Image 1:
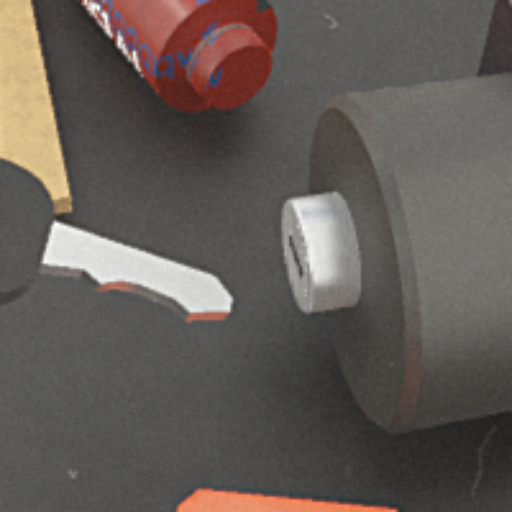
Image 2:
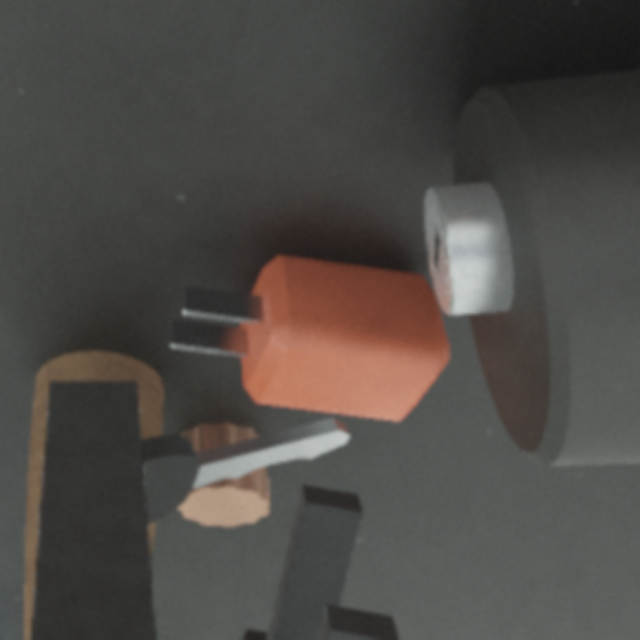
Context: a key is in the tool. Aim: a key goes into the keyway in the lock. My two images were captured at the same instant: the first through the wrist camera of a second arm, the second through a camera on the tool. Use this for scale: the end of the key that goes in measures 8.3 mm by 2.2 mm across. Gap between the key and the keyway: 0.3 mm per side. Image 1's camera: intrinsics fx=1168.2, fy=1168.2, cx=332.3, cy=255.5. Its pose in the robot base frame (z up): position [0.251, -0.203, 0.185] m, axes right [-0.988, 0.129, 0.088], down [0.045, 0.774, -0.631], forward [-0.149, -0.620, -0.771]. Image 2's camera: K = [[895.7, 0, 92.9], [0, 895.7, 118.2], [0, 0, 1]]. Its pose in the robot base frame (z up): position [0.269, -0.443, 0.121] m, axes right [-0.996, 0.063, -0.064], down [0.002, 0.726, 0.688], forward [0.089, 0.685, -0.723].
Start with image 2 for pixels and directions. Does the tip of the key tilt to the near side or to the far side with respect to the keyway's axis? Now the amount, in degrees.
27° to the far side

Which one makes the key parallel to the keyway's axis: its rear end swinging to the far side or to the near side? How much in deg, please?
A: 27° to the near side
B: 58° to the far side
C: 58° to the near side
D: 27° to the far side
D

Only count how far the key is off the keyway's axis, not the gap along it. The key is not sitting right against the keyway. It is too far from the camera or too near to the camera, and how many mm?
Too far from the camera, by 8.6 mm.

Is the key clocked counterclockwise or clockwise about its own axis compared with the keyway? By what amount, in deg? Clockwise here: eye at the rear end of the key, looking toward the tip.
2° clockwise

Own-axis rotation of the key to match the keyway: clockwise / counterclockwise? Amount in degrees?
2° counterclockwise

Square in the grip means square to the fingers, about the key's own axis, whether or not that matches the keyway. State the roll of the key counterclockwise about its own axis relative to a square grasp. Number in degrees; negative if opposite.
-22

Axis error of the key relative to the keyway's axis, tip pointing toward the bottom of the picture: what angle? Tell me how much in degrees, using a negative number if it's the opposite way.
-8

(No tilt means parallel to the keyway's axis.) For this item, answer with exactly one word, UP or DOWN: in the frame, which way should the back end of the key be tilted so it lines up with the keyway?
UP
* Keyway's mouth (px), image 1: (296, 256)
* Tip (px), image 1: (227, 309)
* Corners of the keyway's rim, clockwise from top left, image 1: (290, 232), (303, 271), (302, 281), (289, 242)
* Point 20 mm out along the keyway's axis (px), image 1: (180, 275)
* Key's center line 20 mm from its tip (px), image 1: (95, 265)
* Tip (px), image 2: (344, 433)
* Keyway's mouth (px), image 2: (437, 250)
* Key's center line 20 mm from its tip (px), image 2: (233, 461)
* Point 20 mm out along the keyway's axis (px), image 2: (307, 260)
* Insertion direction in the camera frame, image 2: [0.98, -0.11, -0.19]
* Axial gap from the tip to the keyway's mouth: 17.2 mm
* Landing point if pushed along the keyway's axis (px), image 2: (455, 428)
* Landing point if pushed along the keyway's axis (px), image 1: (341, 289)
